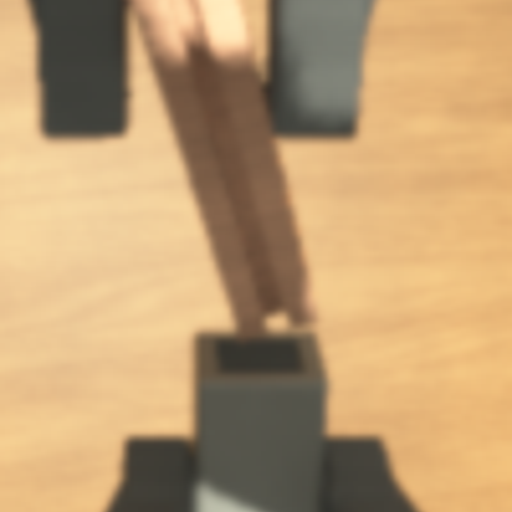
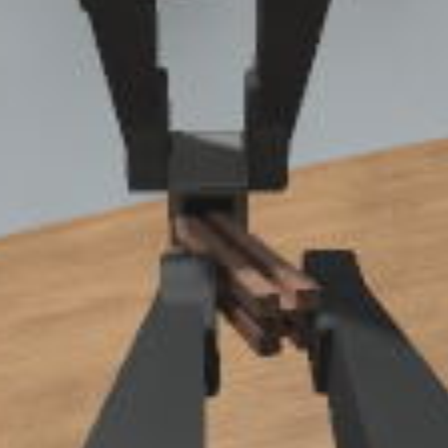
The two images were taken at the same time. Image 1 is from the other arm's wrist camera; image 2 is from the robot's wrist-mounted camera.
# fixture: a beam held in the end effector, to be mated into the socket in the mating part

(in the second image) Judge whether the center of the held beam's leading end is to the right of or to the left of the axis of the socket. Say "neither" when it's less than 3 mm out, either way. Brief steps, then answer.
Tip at (200, 237), socket at (208, 218)
Gap along the axis ≈ 6.9 mm
Pushed straight in, it lands at (200, 218)
Its miss has a component of 8.4 px to the left
Scale that way ≈ 4.82 px/mm
Offset = 8.4 / 4.82 = 1.7 mm
=> neither
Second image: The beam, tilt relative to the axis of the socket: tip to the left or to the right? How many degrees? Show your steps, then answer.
Tip at (200, 237)
50 mm back along its center line: (285, 318)
If it were straight, that would be at (203, 420)
The difference has a component of 82.9 px to the right
At about 6.4 px/mm, that's 82.9 / 6.4 = 13.0 mm
Its rear end leans asin(13.0 / 50) = 15° that way, so its tip points to the left
=> left, 15°
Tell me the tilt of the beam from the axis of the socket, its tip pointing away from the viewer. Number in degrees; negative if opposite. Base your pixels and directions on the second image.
21
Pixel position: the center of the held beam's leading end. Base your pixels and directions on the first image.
(274, 303)
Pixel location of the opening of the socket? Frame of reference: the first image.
(259, 354)
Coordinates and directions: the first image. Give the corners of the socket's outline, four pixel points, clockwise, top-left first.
(214, 336), (298, 337), (306, 373), (217, 372)
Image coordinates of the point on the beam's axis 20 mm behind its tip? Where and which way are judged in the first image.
(240, 179)
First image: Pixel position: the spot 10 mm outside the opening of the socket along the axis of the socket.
(261, 280)
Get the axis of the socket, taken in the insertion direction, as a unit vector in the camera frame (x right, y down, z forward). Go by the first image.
[-0.01, 0.85, 0.53]
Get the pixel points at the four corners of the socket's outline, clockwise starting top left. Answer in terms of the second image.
(181, 197), (235, 196), (234, 239), (182, 240)
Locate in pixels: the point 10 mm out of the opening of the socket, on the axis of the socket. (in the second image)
(209, 247)
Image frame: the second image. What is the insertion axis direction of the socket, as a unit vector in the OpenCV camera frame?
[-0.01, -0.67, 0.75]
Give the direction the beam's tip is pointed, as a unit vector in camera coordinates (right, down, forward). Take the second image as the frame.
[-0.26, -0.34, 0.90]
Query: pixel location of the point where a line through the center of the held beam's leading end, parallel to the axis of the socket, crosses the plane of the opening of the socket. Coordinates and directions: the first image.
(272, 354)
